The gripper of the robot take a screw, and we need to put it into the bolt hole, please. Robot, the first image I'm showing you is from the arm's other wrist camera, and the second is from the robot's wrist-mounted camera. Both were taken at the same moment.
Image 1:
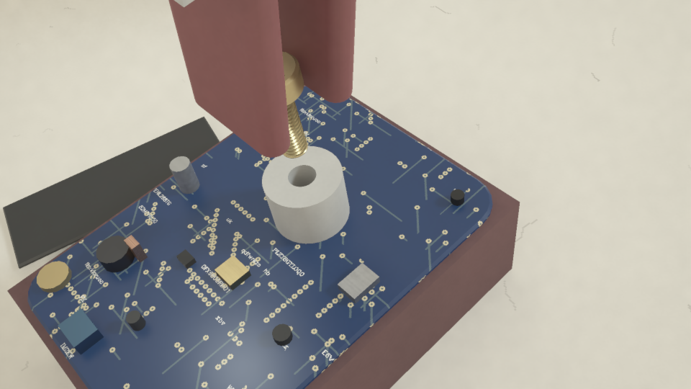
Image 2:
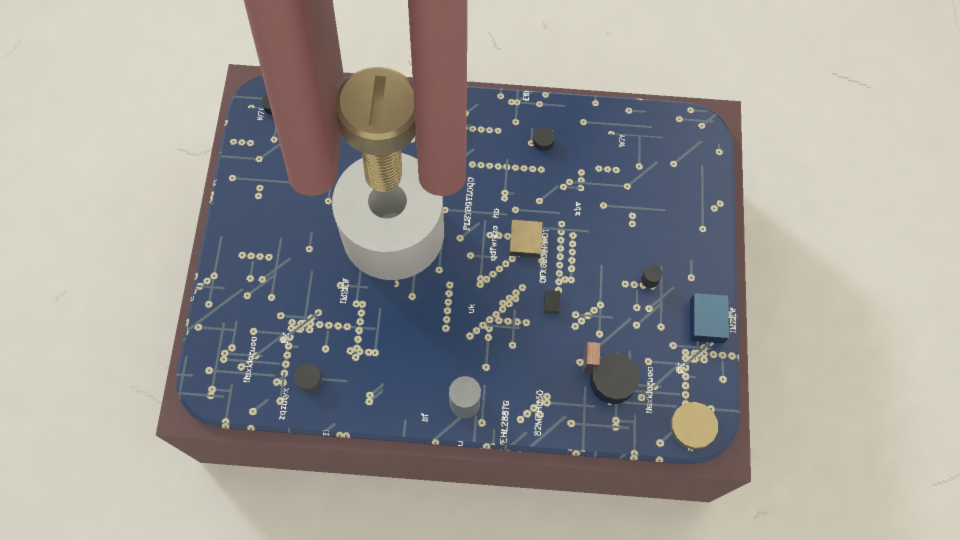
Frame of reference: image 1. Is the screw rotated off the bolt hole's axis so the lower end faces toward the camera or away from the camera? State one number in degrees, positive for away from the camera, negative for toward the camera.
+1
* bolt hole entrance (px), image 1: (302, 175)
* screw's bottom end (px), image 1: (294, 148)
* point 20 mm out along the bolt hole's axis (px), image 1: (285, 111)
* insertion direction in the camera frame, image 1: [0.12, 0.63, 0.77]
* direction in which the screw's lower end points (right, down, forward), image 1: [0.15, 0.60, 0.78]
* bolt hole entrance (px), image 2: (387, 200)
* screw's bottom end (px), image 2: (383, 175)
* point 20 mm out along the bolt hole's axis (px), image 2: (376, 143)
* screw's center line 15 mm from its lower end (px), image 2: (379, 129)
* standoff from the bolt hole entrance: 9 mm
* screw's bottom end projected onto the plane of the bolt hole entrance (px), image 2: (388, 200)
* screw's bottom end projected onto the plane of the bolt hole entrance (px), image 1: (302, 176)
